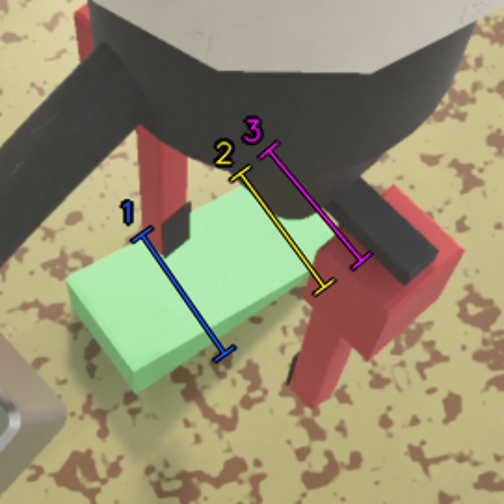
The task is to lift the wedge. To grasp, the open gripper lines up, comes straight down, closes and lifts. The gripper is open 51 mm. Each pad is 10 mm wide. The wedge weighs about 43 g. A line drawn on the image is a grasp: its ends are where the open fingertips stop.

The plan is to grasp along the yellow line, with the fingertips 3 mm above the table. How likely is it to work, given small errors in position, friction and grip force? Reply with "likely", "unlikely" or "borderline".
likely
